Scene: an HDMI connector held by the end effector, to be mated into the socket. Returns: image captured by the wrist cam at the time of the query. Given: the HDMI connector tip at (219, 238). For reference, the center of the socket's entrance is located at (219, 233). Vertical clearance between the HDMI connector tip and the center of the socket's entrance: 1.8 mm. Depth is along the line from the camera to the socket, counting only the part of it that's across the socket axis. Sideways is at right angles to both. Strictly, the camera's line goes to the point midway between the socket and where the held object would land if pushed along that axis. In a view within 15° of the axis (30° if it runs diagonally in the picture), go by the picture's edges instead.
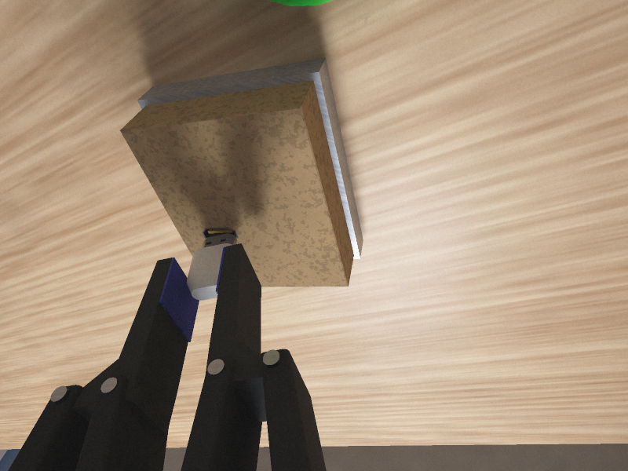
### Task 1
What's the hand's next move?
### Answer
Tilt the HDMI connector's tail end 10.9° to the left and 8.6° further from the camera, pivoting on its tip. Shift the HDMI connector 0.0012 m to the left and 0.0012 m nearer to the camera. Then slide it straight in.
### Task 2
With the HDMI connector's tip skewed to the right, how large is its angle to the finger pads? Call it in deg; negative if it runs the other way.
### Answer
0.0
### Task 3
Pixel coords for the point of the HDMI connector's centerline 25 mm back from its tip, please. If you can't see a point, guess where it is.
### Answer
(211, 282)
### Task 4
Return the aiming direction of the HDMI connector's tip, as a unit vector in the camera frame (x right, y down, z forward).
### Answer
[-0.04, -0.65, 0.76]
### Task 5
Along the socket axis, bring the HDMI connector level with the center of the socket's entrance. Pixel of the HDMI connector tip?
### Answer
(220, 236)
